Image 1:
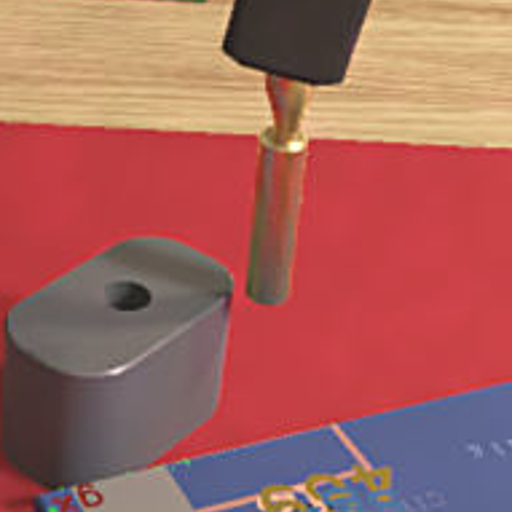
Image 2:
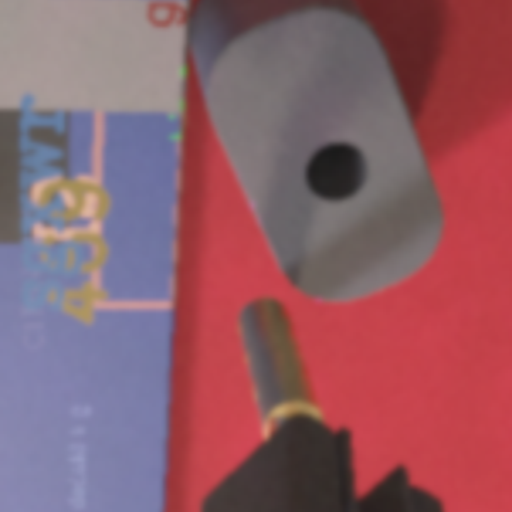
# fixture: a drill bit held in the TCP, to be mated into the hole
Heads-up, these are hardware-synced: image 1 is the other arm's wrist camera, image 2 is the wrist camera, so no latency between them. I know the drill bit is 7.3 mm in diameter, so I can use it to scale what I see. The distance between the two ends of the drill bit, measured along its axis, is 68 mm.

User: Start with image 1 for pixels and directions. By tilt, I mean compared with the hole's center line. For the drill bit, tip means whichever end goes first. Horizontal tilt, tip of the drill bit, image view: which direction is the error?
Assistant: Right
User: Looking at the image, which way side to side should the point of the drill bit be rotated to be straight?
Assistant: Left
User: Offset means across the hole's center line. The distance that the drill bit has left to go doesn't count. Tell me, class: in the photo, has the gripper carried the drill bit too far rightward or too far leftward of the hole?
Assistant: It has carried it too far rightward.
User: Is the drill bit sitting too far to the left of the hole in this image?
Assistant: No
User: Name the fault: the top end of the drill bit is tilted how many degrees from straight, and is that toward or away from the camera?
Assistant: 2 degrees toward the camera
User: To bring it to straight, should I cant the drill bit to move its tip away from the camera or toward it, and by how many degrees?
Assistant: Tip toward the camera, 2°
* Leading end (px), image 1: (267, 295)
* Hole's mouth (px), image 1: (125, 295)
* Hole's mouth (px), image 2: (336, 172)
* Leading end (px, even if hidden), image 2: (263, 318)
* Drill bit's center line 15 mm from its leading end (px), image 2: (277, 370)
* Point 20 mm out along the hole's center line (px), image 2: (367, 238)
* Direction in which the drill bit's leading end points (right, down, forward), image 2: [-0.13, -0.45, 0.89]
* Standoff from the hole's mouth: 0.9 mm
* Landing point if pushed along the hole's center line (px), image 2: (262, 315)
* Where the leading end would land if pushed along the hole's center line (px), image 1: (266, 299)
